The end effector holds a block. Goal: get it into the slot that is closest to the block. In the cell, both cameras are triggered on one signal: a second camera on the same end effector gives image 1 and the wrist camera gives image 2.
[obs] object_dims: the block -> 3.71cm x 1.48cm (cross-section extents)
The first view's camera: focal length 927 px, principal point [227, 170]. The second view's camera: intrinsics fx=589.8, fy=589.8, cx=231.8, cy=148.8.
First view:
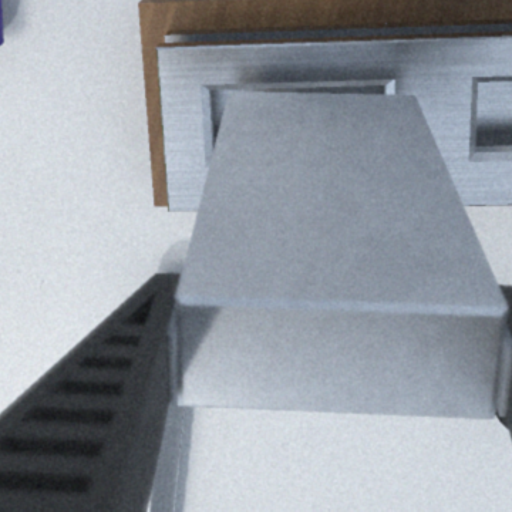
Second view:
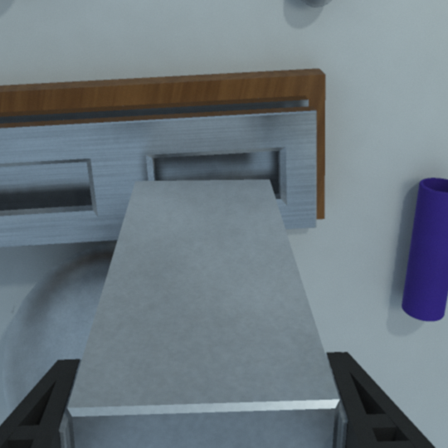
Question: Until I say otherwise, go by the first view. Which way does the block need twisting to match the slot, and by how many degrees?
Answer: Counterclockwise, 2.9°

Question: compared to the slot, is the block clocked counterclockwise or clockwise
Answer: clockwise

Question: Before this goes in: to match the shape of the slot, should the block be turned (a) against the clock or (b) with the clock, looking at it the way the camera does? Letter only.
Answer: a

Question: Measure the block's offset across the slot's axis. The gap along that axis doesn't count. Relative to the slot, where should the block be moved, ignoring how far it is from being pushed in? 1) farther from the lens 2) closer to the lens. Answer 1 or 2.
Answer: 1

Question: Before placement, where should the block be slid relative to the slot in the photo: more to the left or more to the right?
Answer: It should be slid more to the left.
